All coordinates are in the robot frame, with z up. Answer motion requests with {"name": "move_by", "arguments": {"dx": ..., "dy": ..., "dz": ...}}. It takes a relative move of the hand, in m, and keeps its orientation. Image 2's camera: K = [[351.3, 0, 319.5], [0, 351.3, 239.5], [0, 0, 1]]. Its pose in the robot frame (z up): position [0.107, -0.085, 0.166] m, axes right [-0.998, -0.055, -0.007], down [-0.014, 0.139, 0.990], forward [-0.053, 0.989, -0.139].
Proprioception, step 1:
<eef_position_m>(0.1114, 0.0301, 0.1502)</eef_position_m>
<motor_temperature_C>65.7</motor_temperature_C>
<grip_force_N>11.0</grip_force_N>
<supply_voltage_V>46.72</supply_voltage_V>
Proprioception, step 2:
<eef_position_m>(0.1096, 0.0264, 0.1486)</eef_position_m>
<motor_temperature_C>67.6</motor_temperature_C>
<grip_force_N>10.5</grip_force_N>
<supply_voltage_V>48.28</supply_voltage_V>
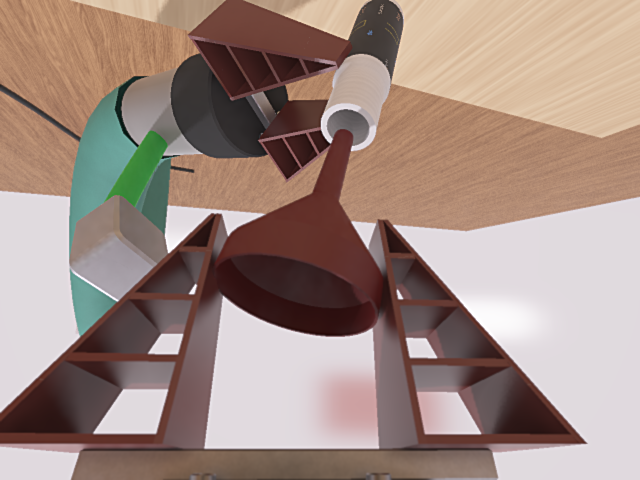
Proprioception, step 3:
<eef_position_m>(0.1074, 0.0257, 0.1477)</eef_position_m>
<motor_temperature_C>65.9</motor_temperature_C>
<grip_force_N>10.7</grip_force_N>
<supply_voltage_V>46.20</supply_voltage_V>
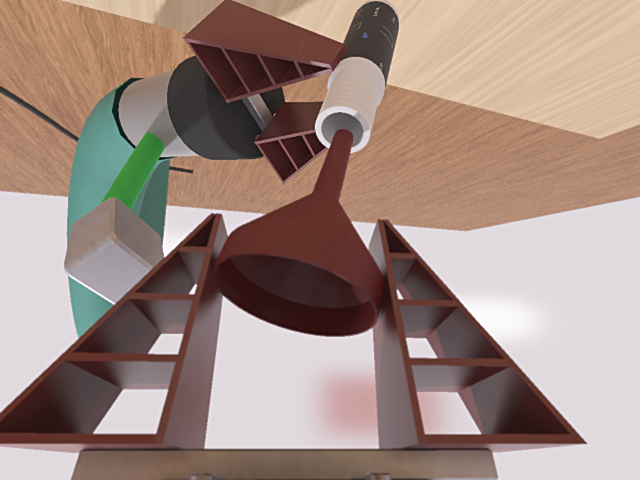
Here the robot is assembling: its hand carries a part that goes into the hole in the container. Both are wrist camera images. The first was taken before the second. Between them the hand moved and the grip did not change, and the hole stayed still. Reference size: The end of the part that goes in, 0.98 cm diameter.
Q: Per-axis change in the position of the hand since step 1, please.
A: (-0.0040, -0.0044, -0.0025)
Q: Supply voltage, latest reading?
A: 46.20 V
